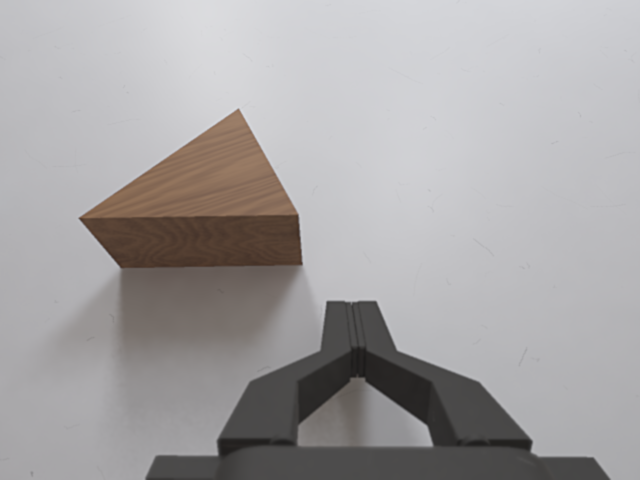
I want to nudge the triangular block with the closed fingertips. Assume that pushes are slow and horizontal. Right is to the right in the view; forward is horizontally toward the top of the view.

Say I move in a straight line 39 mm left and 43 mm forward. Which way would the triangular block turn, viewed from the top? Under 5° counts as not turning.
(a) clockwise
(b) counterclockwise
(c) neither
b
